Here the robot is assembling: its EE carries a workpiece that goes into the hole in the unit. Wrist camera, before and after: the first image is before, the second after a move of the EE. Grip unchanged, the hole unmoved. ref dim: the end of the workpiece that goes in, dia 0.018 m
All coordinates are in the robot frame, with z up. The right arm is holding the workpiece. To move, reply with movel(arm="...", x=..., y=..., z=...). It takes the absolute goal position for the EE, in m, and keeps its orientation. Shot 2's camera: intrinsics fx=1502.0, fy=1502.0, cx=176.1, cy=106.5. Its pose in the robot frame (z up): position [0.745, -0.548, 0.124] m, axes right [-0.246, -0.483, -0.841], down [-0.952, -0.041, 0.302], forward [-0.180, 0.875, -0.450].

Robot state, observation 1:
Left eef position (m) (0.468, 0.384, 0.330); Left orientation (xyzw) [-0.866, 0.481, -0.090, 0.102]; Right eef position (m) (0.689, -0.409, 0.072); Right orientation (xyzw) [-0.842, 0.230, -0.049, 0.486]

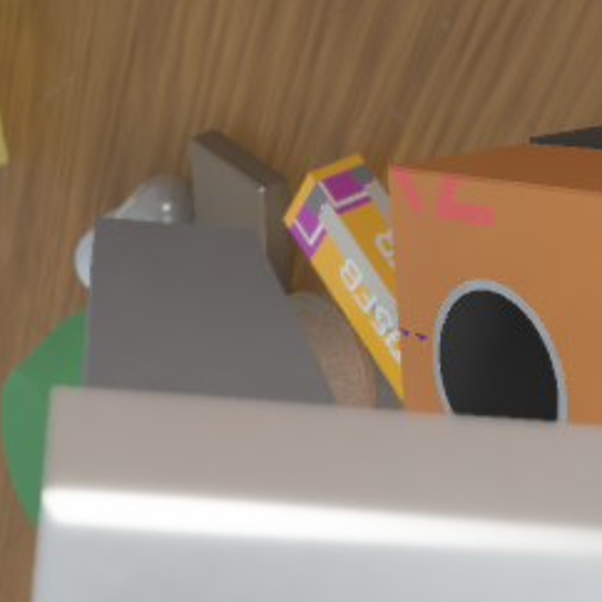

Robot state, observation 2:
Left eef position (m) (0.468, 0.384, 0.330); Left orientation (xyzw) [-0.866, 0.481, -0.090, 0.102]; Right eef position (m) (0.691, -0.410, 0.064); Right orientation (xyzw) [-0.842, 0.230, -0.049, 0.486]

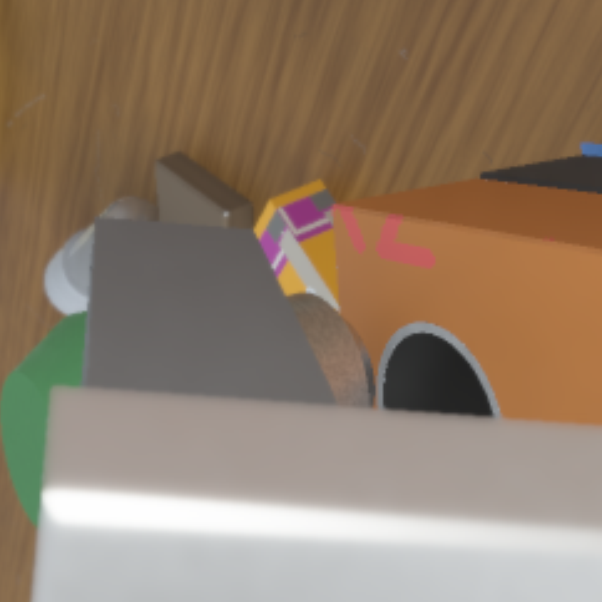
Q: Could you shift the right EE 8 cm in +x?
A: movel(arm="right", x=0.771, y=-0.410, z=0.064)
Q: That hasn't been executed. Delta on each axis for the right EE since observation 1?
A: (0.002, -0.001, -0.008)
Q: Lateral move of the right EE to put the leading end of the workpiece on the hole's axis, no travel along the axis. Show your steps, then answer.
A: Now at (0.691, -0.410, 0.064)
Move by (-0.004, -0.011, 0.001)
x: 0.691 - 0.004 = 0.687
y: -0.410 - 0.011 = -0.421
z: 0.064 + 0.001 = 0.065
Final answer: movel(arm="right", x=0.687, y=-0.421, z=0.065)
